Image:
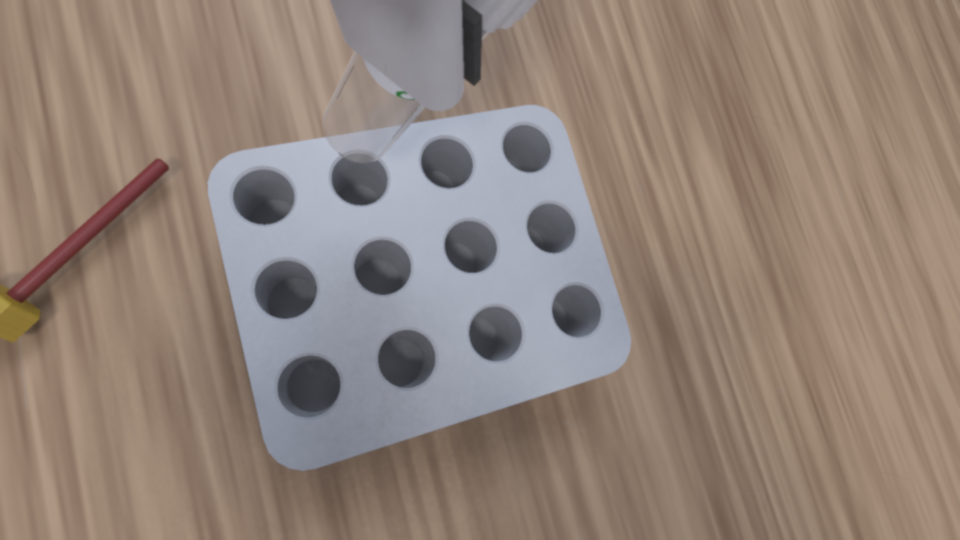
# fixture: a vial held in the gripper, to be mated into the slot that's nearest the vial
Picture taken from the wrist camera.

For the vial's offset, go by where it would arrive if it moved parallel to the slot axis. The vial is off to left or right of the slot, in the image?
Left
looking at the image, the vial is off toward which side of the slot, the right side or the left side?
the left side
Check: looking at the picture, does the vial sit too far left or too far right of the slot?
Too far left
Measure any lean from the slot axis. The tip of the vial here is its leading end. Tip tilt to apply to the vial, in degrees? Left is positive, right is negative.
-13.8°
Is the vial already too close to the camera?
Yes
